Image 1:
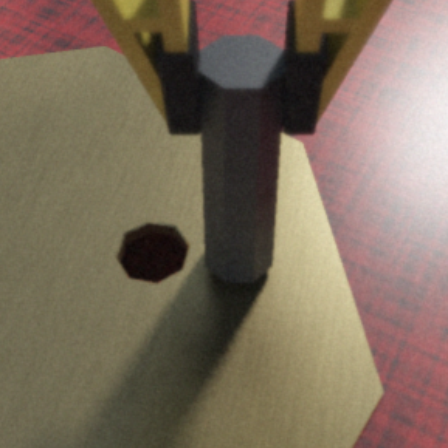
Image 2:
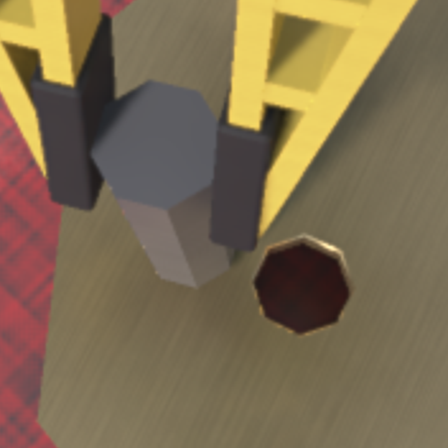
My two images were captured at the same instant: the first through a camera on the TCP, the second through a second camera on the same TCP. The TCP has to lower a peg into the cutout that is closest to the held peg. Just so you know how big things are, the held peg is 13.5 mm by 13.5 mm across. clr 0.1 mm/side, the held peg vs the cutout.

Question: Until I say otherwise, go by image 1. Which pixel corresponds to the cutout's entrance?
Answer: (152, 251)
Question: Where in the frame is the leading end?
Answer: (238, 254)
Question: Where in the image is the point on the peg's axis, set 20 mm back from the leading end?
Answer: (240, 187)
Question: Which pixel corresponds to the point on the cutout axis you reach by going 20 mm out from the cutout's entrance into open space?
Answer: (143, 191)
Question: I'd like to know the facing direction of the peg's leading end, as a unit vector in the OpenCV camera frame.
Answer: [-0.01, 0.74, 0.67]
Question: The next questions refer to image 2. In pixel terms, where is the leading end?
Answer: (190, 239)
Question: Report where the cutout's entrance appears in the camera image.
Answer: (302, 284)
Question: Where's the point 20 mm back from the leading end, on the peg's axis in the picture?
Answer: (180, 208)
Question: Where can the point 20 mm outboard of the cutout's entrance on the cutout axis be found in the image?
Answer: (311, 249)
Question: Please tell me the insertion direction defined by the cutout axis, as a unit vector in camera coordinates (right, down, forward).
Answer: [0.06, 0.31, 0.95]
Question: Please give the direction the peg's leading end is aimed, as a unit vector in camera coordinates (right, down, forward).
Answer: [0.09, 0.25, 0.96]
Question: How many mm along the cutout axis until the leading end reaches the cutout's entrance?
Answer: 1.8 mm
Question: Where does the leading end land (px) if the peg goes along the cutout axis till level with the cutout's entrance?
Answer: (191, 242)
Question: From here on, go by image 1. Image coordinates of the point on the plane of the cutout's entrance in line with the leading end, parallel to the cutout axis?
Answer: (238, 259)
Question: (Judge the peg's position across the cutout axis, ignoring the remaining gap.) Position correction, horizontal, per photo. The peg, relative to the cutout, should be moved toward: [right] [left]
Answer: Left
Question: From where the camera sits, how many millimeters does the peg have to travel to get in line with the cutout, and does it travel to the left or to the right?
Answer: 17.3 mm, to the left
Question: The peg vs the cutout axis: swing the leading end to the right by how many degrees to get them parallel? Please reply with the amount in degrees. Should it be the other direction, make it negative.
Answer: +1
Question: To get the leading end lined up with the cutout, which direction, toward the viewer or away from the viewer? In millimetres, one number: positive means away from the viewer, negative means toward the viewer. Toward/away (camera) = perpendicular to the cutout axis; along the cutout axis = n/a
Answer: +3.9
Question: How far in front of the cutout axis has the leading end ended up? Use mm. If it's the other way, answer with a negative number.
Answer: +3.9
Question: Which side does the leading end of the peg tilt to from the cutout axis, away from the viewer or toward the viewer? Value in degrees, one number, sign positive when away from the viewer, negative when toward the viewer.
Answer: -4
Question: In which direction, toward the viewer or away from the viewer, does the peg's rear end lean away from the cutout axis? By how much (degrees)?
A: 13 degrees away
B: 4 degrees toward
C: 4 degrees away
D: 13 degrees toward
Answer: C
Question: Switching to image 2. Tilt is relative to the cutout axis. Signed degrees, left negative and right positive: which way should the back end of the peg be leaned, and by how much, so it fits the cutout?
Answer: +2°
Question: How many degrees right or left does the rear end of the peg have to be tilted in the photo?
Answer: 2° right.
